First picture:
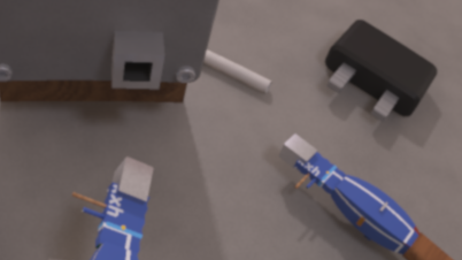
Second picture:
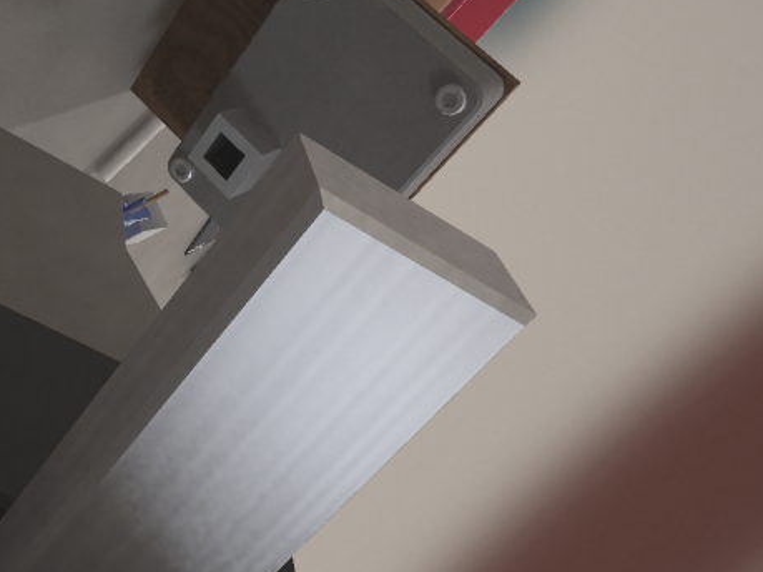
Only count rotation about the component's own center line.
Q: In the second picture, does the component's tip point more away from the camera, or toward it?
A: away
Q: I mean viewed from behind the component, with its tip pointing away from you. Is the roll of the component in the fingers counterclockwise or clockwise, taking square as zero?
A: clockwise
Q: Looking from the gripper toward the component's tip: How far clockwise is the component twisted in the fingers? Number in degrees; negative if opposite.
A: 23
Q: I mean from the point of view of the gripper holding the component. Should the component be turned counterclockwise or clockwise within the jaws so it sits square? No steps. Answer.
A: counterclockwise
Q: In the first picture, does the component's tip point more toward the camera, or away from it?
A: away
